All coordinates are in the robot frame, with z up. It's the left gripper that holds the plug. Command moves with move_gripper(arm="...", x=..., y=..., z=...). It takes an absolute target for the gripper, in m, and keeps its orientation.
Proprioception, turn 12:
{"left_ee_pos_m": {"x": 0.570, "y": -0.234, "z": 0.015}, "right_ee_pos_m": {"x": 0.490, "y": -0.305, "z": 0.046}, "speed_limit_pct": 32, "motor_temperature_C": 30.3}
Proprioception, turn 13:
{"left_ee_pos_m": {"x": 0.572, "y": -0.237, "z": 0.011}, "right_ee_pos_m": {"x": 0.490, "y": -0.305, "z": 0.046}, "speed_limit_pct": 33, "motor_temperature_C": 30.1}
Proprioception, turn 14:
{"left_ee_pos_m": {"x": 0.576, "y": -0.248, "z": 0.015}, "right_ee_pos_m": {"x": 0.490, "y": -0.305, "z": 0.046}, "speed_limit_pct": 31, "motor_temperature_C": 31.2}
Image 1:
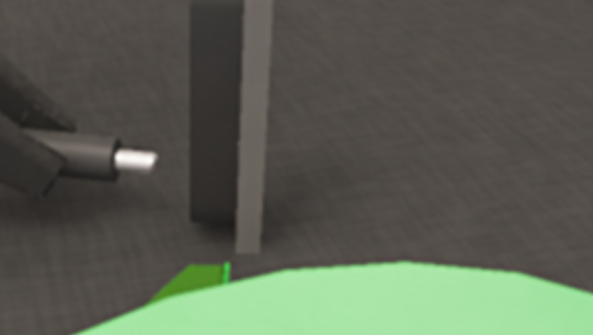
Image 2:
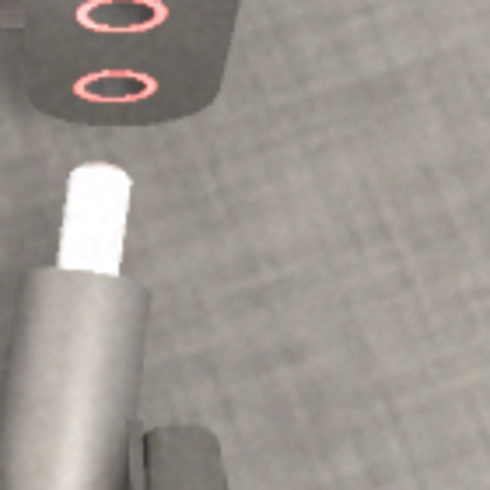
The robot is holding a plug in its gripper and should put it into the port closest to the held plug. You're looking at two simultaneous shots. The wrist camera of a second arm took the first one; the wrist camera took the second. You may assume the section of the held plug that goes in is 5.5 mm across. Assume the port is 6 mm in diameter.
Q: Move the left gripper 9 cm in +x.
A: move_gripper(arm="left", x=0.666, y=-0.248, z=0.015)
